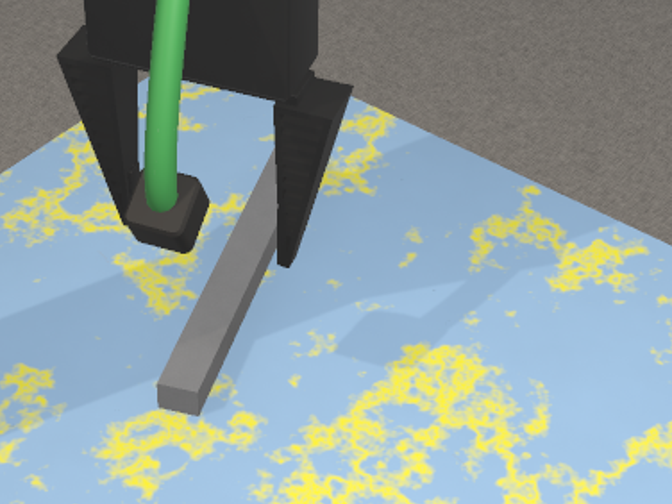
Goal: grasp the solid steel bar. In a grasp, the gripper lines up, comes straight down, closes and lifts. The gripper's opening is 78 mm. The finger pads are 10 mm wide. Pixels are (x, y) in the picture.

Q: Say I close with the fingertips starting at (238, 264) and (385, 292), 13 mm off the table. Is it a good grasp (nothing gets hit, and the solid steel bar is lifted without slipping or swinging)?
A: No.
